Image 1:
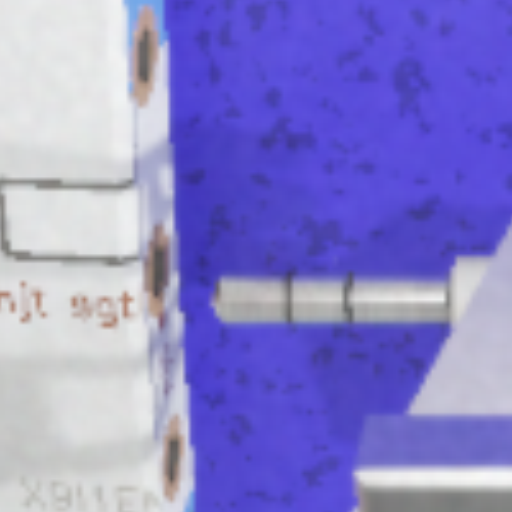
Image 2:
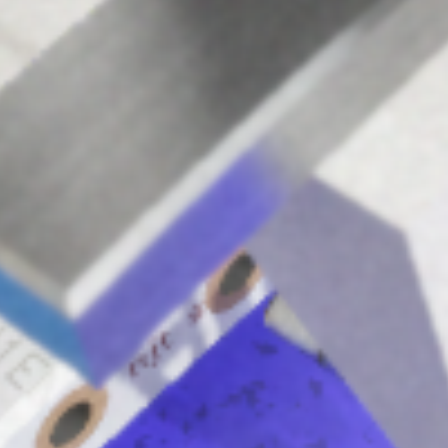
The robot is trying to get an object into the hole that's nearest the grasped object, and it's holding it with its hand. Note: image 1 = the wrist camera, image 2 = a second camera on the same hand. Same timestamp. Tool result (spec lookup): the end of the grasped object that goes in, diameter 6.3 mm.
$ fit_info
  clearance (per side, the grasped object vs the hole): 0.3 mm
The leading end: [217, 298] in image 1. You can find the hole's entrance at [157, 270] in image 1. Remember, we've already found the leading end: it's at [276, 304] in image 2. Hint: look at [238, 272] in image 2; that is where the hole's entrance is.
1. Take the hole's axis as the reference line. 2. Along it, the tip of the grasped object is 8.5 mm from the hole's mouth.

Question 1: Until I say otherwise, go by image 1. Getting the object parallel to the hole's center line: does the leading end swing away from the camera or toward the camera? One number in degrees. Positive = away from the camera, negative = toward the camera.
-2

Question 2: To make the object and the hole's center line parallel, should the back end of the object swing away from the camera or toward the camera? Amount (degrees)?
2 degrees away

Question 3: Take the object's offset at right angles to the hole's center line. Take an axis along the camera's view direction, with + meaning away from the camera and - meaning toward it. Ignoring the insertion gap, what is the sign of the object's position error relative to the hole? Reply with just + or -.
-

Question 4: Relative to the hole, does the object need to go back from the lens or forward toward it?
Back from the lens, 2.1 mm.

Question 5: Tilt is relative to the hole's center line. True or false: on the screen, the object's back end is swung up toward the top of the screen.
True

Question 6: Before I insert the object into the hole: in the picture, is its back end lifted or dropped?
Lifted
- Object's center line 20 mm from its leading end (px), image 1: [375, 298]
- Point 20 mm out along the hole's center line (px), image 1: [312, 279]
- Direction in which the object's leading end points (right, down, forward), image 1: [-1.00, 0.00, 0.00]
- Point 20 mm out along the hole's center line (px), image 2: [356, 363]
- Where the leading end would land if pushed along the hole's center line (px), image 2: [226, 266]
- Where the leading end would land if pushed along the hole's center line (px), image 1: [152, 294]
